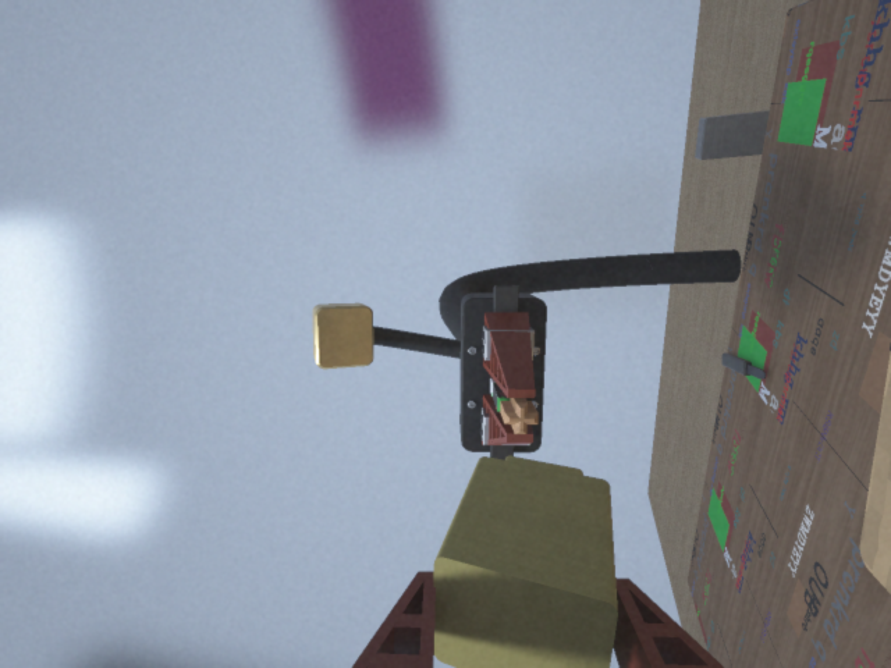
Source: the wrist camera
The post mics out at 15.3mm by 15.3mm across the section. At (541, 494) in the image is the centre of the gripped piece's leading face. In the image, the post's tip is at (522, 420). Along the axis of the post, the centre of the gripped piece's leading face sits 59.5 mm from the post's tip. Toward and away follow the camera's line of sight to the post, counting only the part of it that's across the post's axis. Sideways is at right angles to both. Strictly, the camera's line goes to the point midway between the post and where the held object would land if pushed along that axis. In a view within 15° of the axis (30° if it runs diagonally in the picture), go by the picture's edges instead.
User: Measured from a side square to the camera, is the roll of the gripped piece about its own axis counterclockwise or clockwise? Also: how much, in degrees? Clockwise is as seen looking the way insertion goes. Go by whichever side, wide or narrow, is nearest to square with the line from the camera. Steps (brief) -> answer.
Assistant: Across its leading end, its midline runs from (504, 486) to (580, 502)
Square to the camera, that would run from (504, 484) to (579, 504)
So it's rolled about 4° counterclockwise
Answer: counterclockwise, 4°
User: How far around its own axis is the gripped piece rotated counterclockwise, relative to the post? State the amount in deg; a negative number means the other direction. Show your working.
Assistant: Across its leading end, its midline runs from (504, 486) to (580, 502)
Matched to the post, that would run from (503, 487) to (580, 501)
So it's rolled about 1° clockwise
Answer: -1
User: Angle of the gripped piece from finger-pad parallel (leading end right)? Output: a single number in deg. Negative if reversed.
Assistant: +18
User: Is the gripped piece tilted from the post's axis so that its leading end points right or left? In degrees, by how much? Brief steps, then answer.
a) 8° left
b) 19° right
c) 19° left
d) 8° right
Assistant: Leading end at (541, 494)
50 mm back along its center line: (516, 633)
If it were straight, that would be at (591, 621)
The difference has a component of 74.5 px left
At about 4.6 px/mm, that's 74.5 / 4.6 = 16.2 mm
Its rear end leans asin(16.2 / 50) = 19° that way, so its leading end points right
Answer: b
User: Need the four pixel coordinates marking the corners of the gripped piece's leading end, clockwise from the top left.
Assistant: (505, 454), (584, 469), (576, 534), (502, 516)
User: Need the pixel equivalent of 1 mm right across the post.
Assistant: 2.2
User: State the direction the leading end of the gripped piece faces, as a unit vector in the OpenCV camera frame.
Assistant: [0.32, -0.26, 0.91]
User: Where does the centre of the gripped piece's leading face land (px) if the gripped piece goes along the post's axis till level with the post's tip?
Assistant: (513, 423)
